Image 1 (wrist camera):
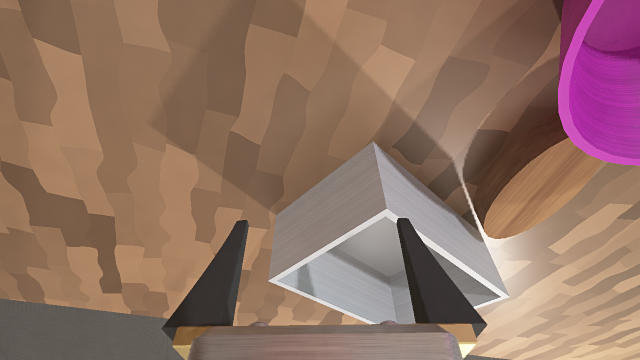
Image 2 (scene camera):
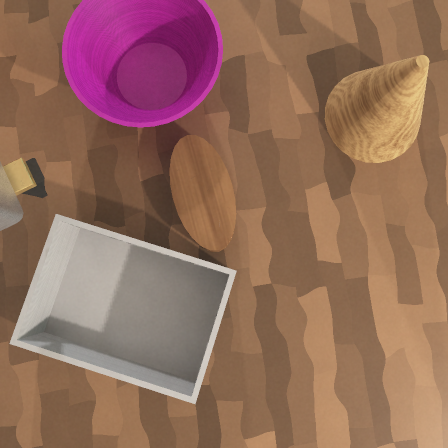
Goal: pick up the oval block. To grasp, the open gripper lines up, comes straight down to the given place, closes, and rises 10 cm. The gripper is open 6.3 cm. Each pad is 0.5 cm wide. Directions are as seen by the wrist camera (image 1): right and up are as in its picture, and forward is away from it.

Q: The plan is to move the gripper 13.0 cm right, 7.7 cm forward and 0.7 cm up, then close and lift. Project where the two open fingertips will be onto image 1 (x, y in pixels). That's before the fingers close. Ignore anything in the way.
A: (470, 196) and (565, 195)

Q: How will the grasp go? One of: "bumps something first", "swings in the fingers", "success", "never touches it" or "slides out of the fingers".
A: success
